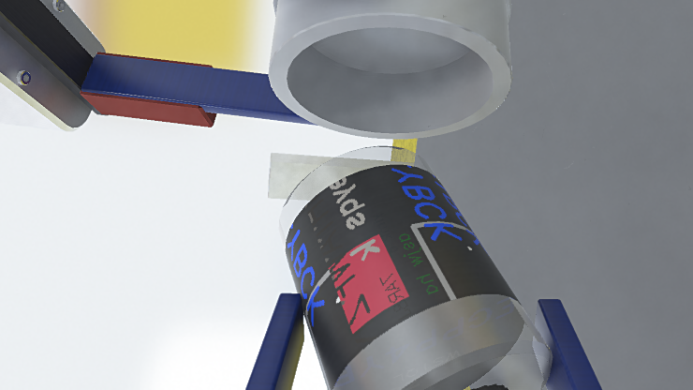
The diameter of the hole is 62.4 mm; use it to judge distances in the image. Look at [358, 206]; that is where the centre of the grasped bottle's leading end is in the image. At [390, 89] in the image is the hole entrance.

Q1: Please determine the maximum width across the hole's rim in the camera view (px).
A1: 207

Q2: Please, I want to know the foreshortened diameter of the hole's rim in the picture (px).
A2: 105

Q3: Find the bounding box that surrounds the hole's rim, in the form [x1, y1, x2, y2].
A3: [287, 27, 493, 133]

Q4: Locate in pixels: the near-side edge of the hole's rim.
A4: [395, 27]

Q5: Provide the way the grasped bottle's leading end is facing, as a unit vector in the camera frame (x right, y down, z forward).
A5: [-0.37, -0.61, 0.70]

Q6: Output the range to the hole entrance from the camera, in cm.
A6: 16.4 cm

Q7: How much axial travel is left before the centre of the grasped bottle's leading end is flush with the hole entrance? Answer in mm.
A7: 26.0 mm

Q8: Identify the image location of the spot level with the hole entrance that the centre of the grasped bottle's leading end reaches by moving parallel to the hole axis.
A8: [362, 138]

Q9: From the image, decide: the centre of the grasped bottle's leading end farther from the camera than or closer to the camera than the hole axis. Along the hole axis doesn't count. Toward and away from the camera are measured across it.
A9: farther

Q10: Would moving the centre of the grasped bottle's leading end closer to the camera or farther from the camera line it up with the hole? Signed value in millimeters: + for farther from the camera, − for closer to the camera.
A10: -36.5

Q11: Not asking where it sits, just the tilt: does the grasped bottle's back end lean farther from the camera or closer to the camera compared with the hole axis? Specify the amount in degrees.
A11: 26 deg closer

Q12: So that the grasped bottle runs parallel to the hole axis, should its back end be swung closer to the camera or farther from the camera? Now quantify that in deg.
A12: 26 deg farther

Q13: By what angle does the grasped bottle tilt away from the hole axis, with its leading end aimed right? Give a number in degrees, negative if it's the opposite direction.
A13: -22

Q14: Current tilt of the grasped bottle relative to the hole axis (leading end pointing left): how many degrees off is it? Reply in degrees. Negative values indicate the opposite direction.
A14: 22

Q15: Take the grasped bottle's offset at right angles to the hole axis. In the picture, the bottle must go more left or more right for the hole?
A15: More right

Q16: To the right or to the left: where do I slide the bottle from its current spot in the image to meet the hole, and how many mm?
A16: To the right, 8.7 mm
